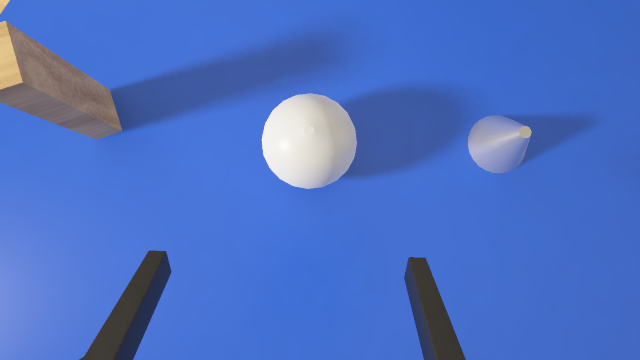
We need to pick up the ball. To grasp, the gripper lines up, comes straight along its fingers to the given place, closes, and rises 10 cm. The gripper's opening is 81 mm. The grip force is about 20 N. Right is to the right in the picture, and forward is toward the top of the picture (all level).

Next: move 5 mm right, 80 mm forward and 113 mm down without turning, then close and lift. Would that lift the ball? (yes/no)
yes

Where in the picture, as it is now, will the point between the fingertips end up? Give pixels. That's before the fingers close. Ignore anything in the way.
(308, 124)

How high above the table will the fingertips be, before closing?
40 mm

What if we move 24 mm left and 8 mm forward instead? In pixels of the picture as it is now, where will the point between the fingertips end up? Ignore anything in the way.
(217, 241)

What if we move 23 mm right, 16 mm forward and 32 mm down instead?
(347, 219)

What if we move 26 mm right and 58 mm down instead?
(348, 252)

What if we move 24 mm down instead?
(291, 258)

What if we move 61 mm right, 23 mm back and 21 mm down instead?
(444, 318)

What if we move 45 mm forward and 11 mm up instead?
(287, 127)

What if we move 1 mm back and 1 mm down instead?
(288, 268)

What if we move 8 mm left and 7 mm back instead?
(264, 287)
